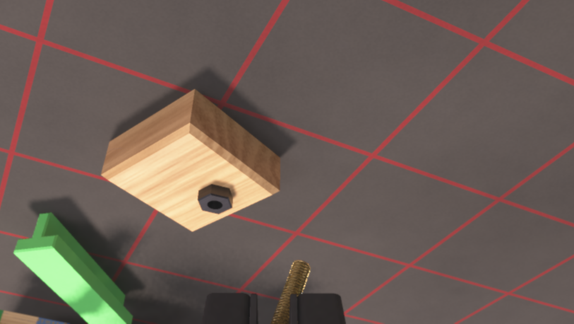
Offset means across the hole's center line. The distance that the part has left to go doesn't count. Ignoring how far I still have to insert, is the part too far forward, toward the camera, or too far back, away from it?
It's too far forward.

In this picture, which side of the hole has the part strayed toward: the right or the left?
It has strayed toward the right.

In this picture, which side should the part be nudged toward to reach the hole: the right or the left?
It should be nudged toward the left.

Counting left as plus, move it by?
22.4 mm

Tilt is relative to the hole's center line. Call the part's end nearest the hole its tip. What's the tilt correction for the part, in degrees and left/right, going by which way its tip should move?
18° left

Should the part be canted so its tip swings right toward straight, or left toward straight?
Left

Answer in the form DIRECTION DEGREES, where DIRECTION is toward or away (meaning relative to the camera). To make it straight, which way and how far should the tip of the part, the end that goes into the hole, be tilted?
toward 4

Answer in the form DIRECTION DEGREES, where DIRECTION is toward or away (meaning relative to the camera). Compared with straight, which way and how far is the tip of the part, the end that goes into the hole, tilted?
away 4

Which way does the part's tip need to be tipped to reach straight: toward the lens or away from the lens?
Toward the lens, by 4°.
